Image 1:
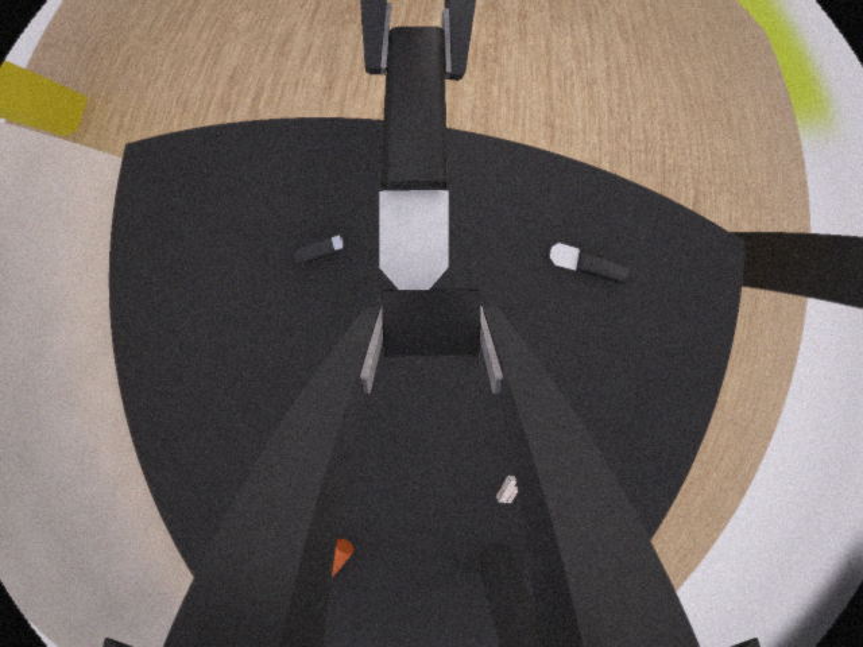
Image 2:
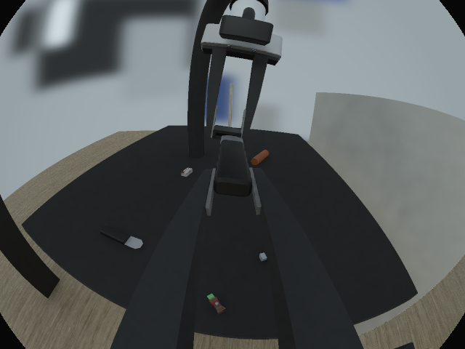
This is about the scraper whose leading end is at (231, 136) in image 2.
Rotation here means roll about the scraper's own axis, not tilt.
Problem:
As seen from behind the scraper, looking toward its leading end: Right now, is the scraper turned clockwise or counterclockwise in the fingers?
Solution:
clockwise

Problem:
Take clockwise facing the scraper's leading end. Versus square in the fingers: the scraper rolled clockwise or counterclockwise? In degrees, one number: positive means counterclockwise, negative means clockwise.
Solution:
9

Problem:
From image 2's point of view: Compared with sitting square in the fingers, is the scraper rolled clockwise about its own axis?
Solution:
yes
